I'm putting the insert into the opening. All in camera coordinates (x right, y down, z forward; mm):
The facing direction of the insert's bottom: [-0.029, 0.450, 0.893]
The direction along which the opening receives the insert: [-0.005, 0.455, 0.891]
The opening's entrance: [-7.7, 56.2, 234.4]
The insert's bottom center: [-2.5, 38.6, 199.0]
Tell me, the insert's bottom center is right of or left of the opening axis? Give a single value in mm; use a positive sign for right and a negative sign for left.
5

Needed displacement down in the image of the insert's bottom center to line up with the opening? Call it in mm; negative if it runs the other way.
0

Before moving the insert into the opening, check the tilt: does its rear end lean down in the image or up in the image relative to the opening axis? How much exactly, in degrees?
0 degrees

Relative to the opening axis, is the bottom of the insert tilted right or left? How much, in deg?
left, 1 degree
